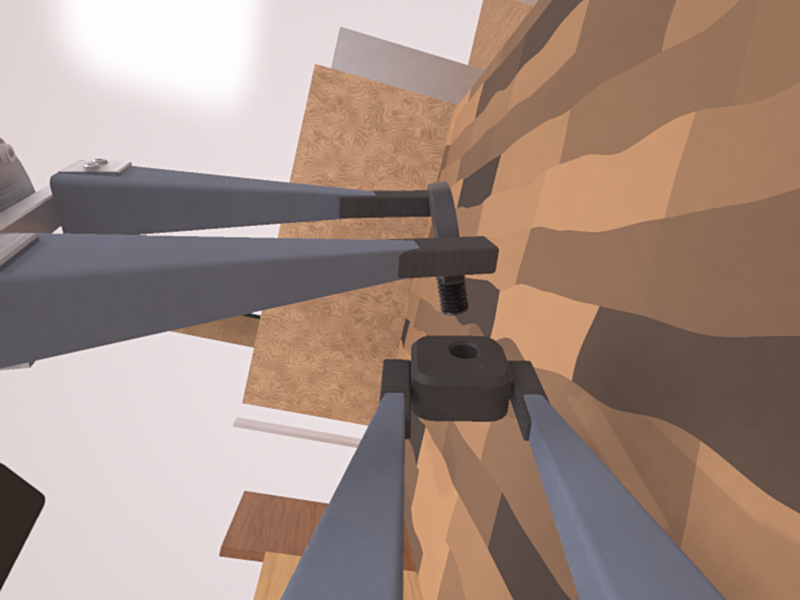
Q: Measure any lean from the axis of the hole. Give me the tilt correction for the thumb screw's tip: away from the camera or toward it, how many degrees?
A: Away from the camera, 4°

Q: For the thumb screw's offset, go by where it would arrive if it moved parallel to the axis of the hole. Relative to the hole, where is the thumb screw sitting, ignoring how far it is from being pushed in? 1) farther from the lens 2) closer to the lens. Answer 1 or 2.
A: 2

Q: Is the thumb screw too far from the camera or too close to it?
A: Too close to the camera, by 1.9 mm.

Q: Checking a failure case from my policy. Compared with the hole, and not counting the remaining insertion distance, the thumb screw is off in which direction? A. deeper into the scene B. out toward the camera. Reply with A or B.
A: B

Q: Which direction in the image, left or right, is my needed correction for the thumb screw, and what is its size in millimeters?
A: Right, 4.1 mm

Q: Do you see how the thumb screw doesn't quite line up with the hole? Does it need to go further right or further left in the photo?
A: It needs to go further right.

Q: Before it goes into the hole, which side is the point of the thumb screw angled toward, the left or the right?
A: It's angled toward the right.

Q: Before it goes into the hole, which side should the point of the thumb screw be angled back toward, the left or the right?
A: It should be angled back toward the left.
